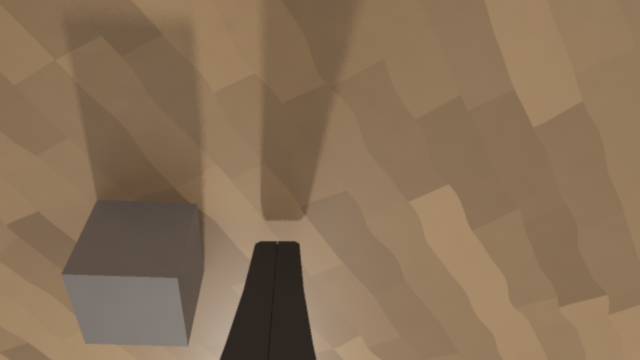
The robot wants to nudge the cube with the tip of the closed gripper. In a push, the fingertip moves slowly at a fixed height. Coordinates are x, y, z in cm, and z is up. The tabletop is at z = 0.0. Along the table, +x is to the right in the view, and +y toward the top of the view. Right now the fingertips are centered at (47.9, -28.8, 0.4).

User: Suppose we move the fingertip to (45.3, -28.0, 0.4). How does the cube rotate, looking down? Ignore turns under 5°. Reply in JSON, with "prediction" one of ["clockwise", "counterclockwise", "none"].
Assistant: {"prediction": "counterclockwise"}

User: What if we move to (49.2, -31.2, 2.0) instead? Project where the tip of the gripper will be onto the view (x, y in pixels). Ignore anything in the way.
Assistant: (330, 359)
